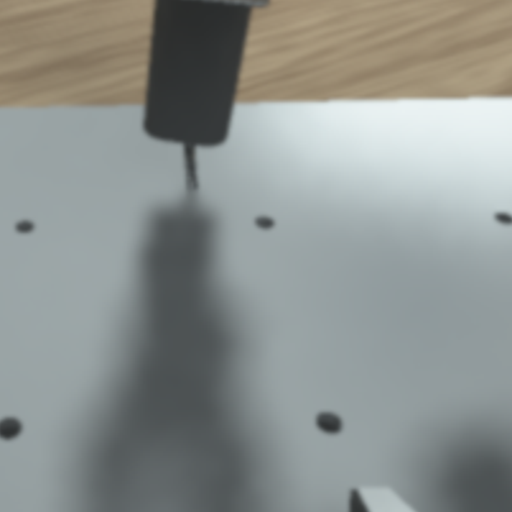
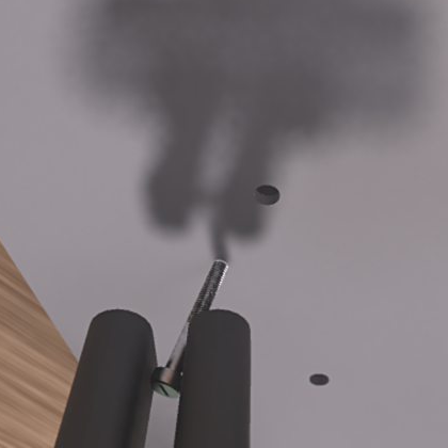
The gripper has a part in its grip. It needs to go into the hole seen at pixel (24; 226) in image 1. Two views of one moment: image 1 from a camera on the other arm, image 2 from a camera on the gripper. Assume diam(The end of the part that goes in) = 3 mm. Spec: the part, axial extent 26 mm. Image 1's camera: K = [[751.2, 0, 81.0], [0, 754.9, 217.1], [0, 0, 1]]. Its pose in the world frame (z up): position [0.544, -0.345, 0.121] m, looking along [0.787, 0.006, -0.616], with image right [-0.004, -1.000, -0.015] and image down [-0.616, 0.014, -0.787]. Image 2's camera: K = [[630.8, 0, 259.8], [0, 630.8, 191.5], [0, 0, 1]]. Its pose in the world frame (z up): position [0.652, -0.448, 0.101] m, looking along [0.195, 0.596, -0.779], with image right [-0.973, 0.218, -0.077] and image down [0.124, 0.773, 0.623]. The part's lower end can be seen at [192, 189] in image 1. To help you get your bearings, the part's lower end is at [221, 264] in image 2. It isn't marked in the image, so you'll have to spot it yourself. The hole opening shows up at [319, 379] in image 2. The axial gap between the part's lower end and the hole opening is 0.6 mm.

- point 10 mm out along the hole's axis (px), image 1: [21, 189]
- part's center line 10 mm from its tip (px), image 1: [189, 148]
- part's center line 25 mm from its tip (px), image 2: [165, 387]
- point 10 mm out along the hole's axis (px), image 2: [318, 421]
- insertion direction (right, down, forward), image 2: [0.08, -0.62, 0.78]
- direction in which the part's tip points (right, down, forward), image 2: [0.32, -0.72, 0.62]
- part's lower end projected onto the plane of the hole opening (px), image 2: [221, 262]
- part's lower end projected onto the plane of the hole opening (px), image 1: [192, 191]

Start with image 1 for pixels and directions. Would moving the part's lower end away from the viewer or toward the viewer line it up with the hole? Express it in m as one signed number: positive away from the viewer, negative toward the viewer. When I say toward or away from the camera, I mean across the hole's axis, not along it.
-0.014

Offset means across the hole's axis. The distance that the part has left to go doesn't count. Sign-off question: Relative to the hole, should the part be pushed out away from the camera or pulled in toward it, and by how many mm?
In toward the camera, 14 mm

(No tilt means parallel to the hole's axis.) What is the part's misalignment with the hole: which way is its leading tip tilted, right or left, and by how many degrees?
Right, 7.1 degrees

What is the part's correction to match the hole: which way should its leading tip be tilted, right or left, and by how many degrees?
Left, 7.1 degrees

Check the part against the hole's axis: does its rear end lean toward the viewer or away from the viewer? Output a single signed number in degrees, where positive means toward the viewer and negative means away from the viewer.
-16.0

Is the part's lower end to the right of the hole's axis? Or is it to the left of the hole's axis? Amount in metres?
right, 0.037 m
